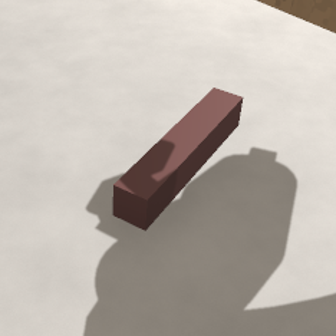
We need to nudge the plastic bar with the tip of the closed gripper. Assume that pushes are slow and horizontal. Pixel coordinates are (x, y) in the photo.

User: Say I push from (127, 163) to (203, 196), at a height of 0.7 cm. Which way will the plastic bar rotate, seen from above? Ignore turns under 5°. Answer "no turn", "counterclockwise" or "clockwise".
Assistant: counterclockwise
